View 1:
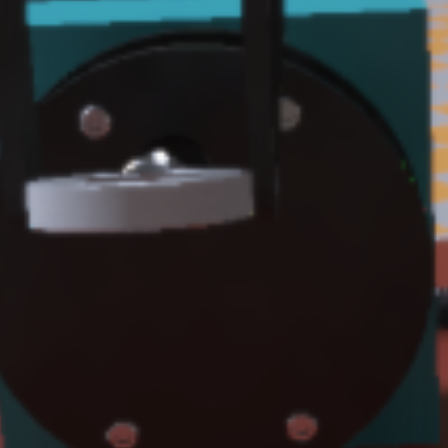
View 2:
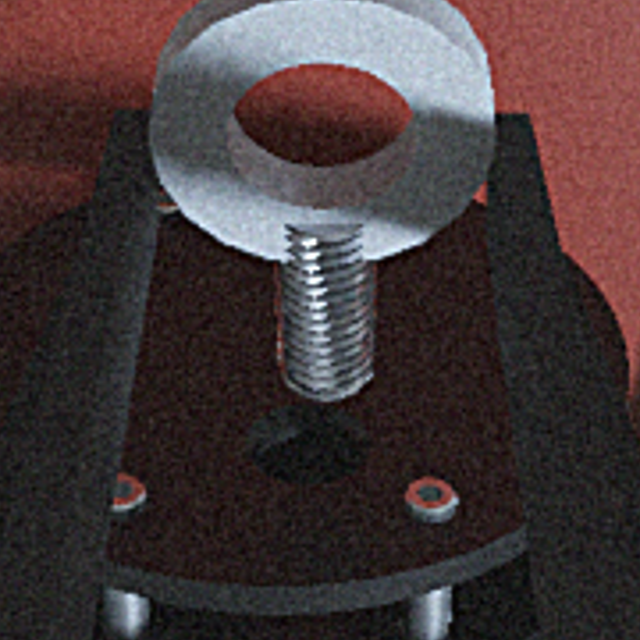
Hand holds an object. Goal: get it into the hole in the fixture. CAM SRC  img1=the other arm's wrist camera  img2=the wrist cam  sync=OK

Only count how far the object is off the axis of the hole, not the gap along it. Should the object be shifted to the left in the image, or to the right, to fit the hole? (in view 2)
It should be shifted to the left.
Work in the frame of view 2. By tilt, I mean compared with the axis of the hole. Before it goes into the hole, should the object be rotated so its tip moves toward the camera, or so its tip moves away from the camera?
It should be rotated so its tip moves toward the camera.
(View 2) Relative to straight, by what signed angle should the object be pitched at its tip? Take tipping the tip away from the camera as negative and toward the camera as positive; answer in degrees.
+11°
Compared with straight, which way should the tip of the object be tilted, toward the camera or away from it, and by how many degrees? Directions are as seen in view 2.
Toward the camera, 11°
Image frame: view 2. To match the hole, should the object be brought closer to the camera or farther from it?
Farther
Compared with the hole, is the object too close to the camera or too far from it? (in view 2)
Too close
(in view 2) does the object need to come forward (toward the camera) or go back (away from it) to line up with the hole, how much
back, 1.5 mm
